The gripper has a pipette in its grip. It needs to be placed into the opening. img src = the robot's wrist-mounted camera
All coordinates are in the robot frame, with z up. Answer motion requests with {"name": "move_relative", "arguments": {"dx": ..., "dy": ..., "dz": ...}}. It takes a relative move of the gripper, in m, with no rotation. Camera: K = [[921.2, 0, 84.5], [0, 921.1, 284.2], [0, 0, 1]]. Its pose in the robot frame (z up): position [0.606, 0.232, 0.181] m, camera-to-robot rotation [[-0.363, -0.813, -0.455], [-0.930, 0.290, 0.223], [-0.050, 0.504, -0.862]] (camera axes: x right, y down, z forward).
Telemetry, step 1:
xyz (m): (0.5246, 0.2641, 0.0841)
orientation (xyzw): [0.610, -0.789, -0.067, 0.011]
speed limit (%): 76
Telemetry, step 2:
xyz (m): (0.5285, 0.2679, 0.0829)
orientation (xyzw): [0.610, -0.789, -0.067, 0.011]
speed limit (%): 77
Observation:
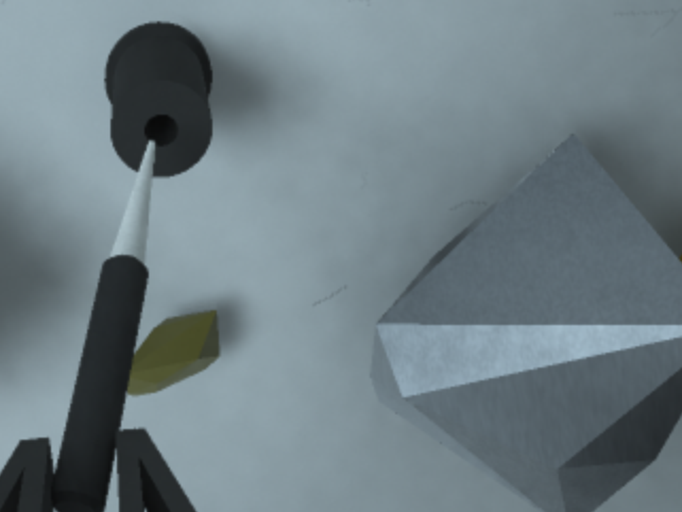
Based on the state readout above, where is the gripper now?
(0.5285, 0.2679, 0.0829)

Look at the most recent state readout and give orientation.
[0.610, -0.789, -0.067, 0.011]

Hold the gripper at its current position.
{"name": "move_relative", "arguments": {"dx": 0.0000, "dy": 0.0000, "dz": 0.0000}}

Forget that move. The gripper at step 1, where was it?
(0.5246, 0.2641, 0.0841)
